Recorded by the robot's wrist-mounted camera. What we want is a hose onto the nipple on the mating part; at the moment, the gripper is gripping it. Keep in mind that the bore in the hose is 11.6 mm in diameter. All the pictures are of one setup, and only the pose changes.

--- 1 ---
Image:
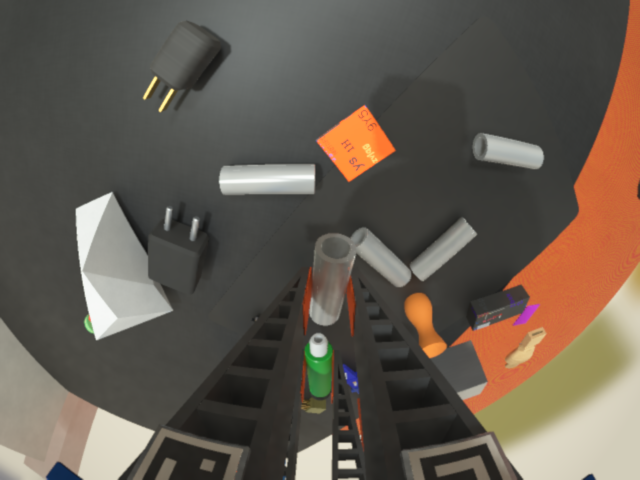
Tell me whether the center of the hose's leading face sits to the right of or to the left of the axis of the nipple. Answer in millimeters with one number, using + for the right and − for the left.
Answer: +3.9
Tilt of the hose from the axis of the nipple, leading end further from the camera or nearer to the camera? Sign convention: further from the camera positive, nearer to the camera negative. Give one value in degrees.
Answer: +7.7
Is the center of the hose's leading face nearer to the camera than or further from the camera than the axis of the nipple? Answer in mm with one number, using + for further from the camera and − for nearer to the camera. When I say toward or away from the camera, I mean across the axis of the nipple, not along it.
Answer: +0.6
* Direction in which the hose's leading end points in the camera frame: [-0.07, 0.72, 0.69]

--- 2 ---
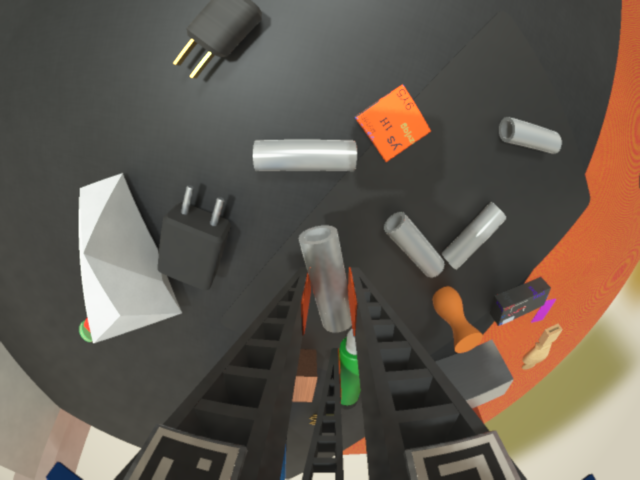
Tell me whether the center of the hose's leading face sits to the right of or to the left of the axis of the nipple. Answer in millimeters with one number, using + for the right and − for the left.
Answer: -11.0
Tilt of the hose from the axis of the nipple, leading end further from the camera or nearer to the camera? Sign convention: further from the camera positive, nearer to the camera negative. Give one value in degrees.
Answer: -3.3
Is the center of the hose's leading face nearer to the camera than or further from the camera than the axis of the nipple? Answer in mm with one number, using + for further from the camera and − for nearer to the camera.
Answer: -2.0
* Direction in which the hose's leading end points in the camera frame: [0.20, 0.88, 0.43]

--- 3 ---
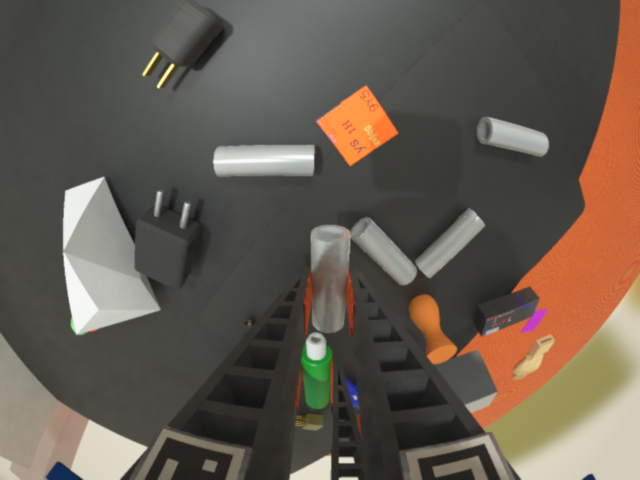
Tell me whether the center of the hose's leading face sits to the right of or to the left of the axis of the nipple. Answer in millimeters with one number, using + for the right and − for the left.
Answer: +6.5
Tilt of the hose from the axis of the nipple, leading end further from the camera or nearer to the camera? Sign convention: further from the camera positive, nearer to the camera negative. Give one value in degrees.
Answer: -5.2
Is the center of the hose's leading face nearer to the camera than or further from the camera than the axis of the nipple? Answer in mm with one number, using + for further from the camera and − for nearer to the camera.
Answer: +1.7
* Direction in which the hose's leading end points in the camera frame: [0.00, 0.90, 0.44]

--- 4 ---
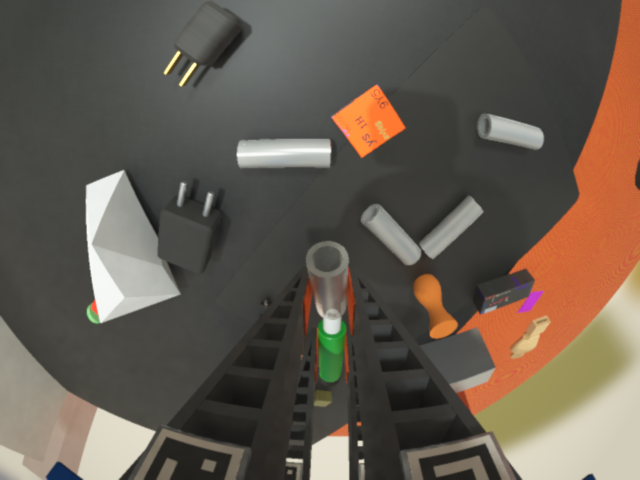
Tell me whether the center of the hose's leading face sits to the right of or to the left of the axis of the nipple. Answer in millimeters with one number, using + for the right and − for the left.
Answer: -0.8
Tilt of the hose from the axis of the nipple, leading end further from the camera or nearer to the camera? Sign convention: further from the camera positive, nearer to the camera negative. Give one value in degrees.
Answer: +18.5
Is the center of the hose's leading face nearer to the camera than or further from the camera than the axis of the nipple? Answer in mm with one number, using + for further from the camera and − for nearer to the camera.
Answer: -6.0
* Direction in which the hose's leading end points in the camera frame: [0.07, 0.59, 0.80]
